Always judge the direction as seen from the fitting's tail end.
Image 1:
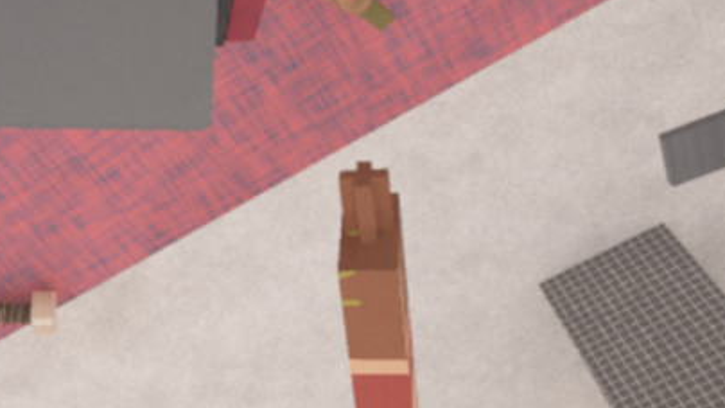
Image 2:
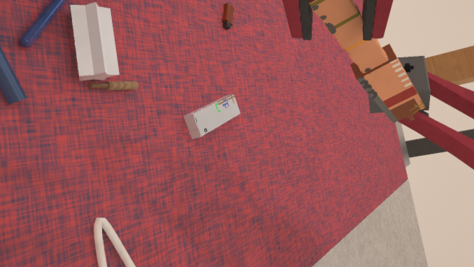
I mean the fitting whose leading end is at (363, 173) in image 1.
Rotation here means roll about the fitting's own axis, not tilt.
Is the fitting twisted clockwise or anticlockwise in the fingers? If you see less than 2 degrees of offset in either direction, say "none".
Anticlockwise
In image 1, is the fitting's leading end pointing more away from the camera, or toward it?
Toward
